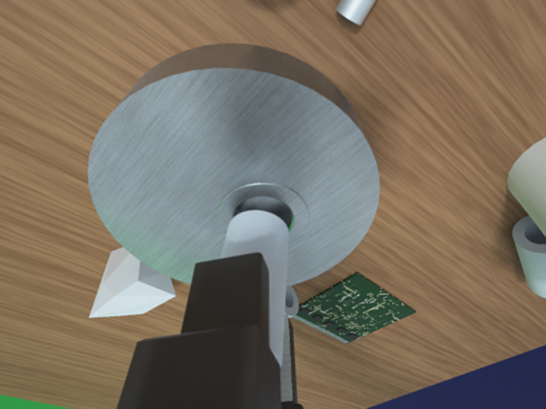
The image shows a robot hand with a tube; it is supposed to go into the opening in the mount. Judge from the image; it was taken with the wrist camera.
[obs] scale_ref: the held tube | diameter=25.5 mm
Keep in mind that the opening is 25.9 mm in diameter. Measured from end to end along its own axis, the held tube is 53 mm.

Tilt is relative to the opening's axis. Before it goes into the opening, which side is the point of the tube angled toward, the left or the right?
It's angled toward the right.

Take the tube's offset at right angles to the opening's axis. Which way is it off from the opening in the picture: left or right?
Left

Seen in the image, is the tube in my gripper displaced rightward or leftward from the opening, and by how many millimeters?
Leftward, 2 mm
